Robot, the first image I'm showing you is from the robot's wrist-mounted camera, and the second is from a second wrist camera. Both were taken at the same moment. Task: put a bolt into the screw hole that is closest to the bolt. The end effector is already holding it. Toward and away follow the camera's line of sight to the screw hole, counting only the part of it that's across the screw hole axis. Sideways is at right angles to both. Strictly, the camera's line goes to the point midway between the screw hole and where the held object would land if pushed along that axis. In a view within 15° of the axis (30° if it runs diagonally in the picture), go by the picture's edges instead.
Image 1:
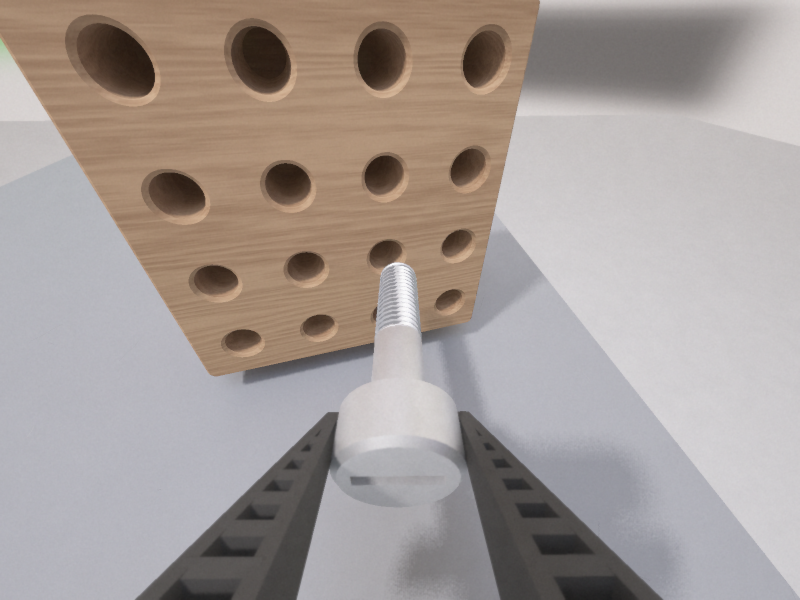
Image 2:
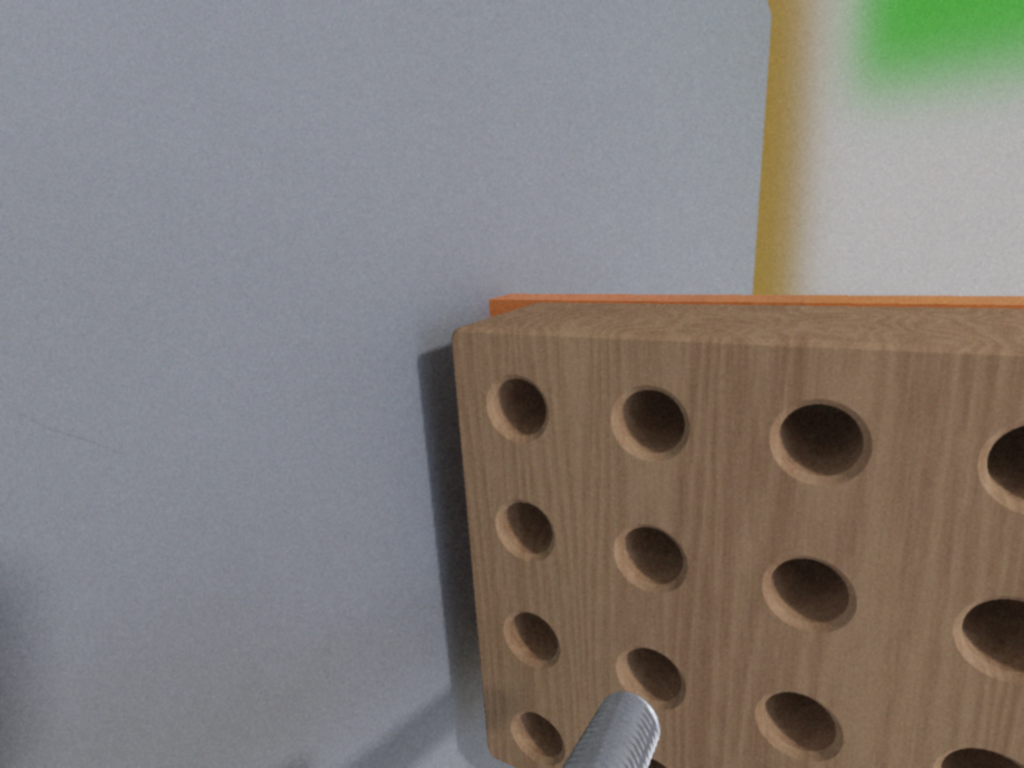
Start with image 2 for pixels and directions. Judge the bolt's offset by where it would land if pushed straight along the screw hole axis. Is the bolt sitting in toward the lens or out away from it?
out
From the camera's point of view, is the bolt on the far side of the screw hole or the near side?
The far side
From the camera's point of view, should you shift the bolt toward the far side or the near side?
The near side
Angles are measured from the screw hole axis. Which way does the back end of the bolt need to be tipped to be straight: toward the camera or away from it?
The back end needs to be tipped away from the camera.
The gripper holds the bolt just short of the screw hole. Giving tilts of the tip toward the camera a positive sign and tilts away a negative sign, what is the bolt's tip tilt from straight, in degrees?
-17.4°
